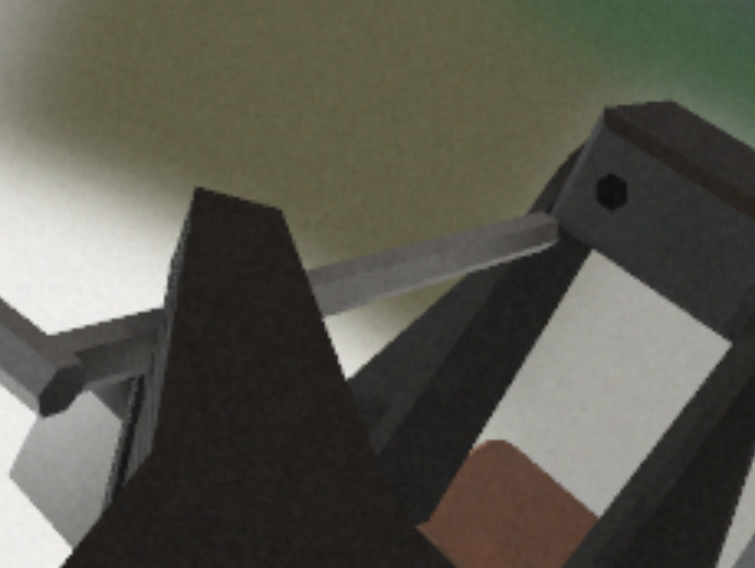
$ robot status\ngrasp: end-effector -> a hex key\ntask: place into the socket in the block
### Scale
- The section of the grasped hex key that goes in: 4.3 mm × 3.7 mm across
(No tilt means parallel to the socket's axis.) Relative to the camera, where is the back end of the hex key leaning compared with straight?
Toward the camera
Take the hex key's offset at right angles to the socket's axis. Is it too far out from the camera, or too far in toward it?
Too far in toward the camera, 2 mm.
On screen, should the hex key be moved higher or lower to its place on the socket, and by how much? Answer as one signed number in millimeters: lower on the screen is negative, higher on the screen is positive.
+3 mm
